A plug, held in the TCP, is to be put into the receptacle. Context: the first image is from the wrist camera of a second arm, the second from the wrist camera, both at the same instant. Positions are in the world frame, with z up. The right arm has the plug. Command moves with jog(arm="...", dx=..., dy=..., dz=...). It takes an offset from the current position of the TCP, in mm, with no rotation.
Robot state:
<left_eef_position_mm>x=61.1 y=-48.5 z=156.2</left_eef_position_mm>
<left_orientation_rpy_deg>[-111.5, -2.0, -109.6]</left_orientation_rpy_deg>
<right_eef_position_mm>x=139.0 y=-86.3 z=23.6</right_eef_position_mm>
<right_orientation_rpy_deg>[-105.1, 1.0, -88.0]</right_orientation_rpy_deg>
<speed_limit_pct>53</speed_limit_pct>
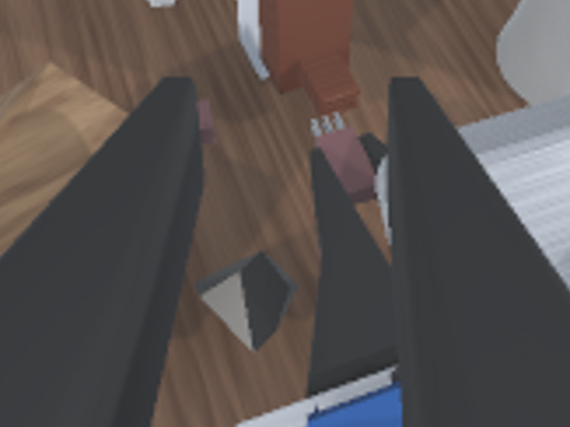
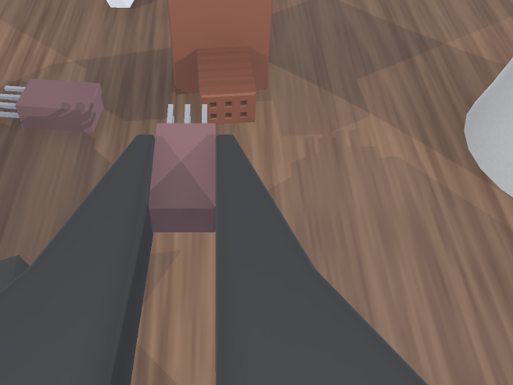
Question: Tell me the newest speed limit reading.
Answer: 53%
